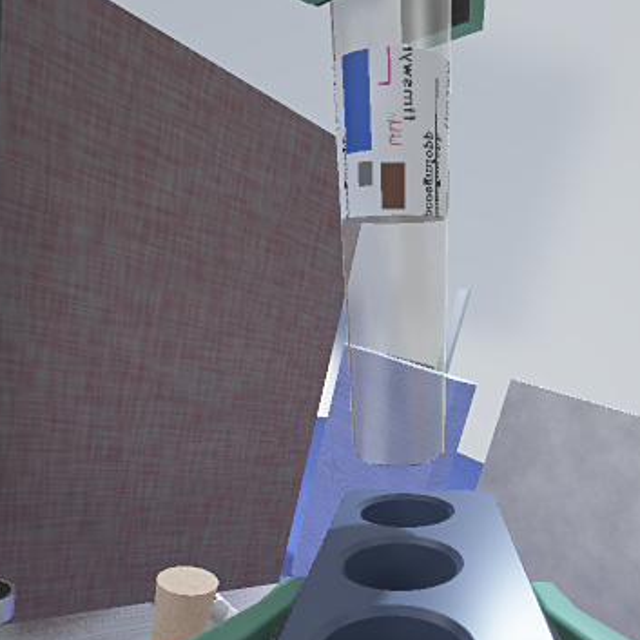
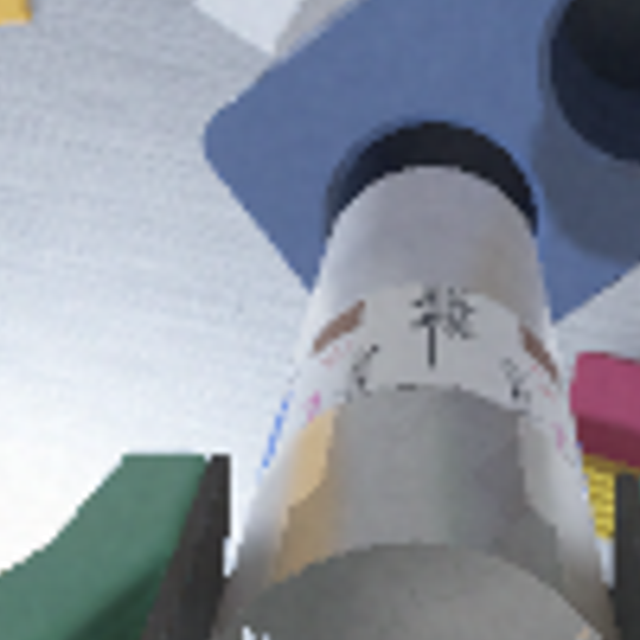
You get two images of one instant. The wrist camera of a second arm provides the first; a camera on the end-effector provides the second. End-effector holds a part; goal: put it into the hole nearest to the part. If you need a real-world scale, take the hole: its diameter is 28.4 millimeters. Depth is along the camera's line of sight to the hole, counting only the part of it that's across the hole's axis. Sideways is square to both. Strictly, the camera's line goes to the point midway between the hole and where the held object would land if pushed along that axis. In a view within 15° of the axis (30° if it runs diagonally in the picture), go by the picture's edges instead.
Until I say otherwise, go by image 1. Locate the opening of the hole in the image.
(404, 508)

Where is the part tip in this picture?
(398, 452)

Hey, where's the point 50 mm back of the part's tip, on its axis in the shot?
(395, 277)

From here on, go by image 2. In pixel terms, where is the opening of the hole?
(434, 224)

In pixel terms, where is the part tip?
(431, 271)

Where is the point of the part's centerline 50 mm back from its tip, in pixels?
(427, 383)

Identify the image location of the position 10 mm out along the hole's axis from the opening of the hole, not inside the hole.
(427, 242)

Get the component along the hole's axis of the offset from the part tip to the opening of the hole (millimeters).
18.5 mm

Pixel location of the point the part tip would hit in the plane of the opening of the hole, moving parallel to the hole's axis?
(445, 234)

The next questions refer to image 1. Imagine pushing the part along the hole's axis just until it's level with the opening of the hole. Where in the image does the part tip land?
(398, 509)

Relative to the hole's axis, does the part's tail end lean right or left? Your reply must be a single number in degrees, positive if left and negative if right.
+1

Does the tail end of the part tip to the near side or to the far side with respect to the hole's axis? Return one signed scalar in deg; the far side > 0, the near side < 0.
-6

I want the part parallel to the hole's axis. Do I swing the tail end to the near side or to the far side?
far side

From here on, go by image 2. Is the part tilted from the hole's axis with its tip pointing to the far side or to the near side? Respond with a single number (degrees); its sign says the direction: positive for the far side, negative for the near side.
+4

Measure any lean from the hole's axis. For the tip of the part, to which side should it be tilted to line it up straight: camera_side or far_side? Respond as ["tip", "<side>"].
["tip", "camera_side"]
